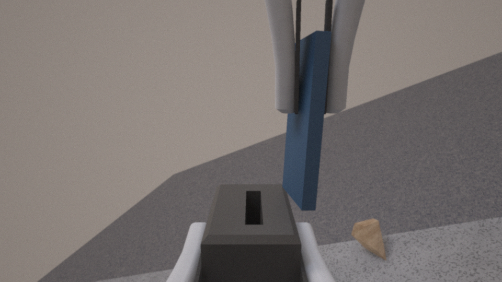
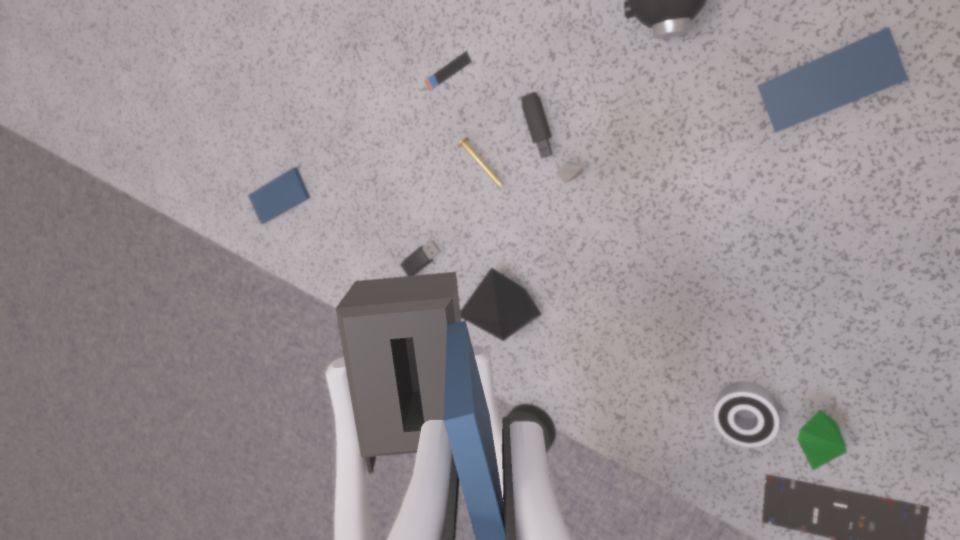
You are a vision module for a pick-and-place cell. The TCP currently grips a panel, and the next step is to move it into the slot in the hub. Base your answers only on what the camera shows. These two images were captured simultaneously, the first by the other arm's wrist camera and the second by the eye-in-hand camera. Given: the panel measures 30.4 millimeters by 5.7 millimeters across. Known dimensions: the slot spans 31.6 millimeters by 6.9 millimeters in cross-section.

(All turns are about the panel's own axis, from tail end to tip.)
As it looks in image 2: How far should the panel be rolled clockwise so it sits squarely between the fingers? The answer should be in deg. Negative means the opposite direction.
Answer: +15
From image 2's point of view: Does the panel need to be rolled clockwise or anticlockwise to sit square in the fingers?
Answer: Clockwise
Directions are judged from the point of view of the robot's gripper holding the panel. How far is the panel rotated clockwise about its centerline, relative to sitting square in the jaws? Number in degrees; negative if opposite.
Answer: -15
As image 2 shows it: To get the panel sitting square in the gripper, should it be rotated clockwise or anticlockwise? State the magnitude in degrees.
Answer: 15 degrees clockwise
